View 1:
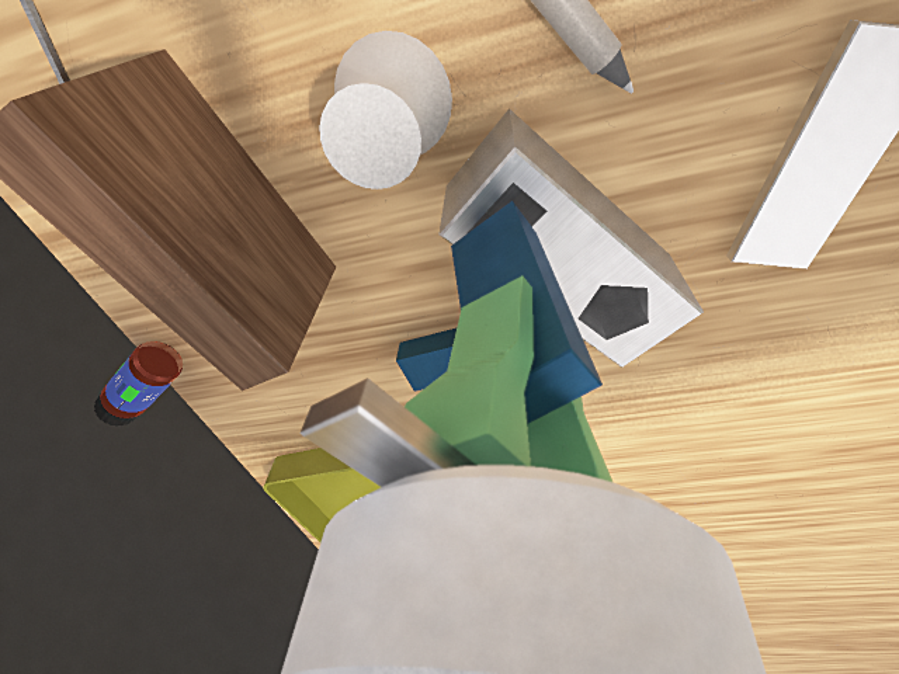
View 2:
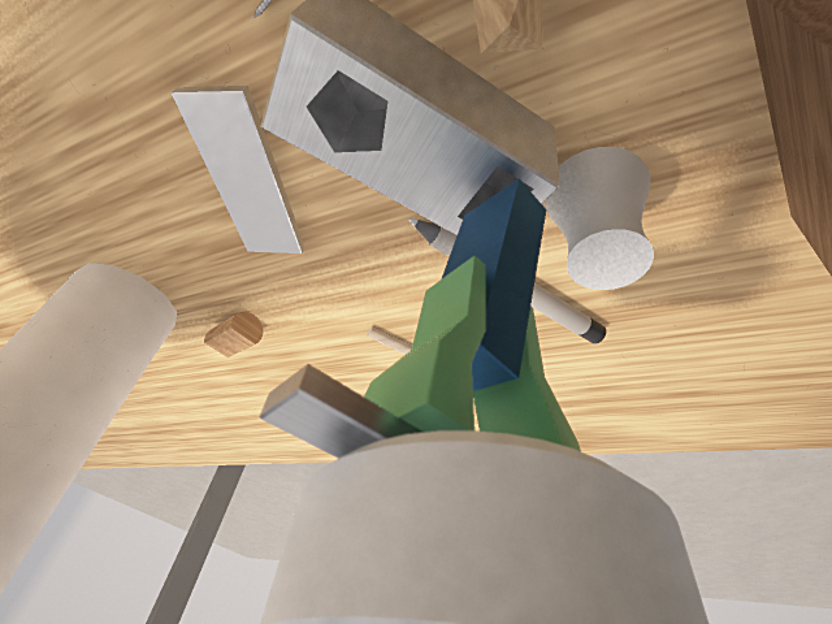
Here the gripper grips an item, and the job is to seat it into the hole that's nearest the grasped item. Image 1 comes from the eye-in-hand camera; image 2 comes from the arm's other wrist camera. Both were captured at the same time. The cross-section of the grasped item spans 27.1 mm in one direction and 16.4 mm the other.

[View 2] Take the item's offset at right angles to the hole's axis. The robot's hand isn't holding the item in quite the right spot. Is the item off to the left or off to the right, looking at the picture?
It's off to the right.
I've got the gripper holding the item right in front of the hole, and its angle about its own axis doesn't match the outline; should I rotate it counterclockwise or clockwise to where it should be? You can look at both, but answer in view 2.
Rotate it 14° counterclockwise.
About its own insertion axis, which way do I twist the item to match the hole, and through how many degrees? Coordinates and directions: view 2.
Counterclockwise, through 14 degrees.
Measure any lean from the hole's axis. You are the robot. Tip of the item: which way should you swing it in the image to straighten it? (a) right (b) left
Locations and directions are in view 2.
b
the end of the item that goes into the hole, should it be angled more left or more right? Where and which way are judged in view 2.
left
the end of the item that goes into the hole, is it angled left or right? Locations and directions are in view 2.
right
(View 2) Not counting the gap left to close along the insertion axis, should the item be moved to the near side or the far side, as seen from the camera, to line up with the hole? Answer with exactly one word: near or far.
far
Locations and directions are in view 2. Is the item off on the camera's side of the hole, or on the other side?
the camera's side
